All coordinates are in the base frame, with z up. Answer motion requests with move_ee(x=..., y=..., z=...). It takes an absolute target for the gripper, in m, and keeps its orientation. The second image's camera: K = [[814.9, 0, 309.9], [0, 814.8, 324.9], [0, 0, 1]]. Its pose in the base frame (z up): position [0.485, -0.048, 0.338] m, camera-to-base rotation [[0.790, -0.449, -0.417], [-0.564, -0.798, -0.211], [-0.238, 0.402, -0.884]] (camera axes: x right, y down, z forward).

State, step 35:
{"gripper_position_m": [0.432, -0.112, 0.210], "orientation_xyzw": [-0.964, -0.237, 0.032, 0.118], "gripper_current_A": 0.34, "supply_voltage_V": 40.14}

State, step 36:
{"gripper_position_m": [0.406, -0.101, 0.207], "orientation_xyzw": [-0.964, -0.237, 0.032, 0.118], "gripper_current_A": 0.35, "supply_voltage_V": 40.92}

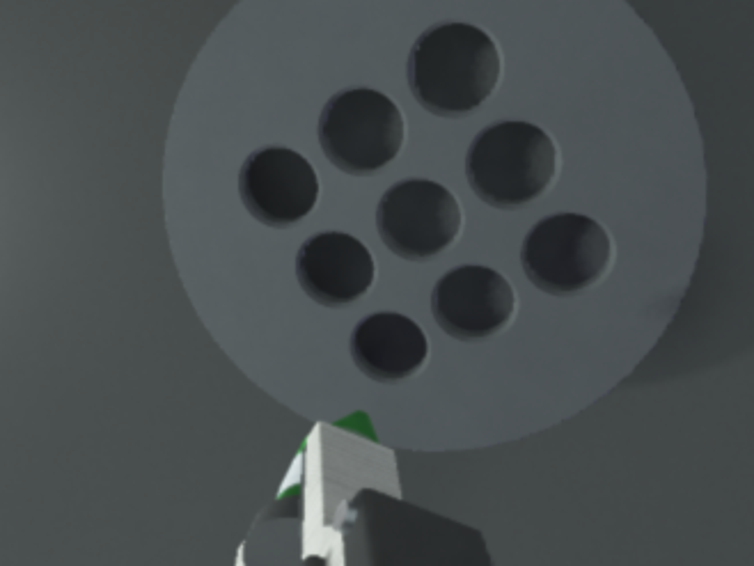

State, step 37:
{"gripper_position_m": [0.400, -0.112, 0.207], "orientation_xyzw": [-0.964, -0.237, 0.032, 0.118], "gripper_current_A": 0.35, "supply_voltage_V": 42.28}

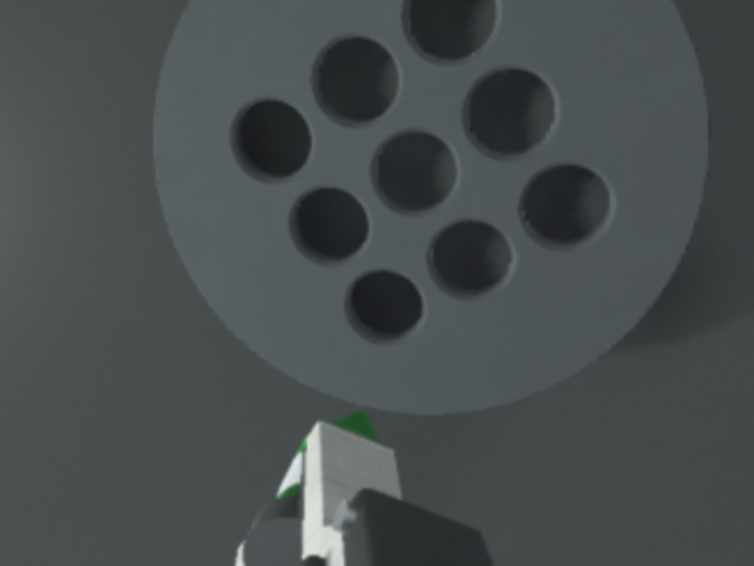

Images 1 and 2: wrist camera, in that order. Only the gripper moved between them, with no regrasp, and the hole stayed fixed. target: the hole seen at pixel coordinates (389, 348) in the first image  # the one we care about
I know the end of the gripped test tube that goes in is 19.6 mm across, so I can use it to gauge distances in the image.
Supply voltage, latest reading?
42.28 V
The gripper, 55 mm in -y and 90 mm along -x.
move_ee(x=0.310, y=-0.167, z=0.207)
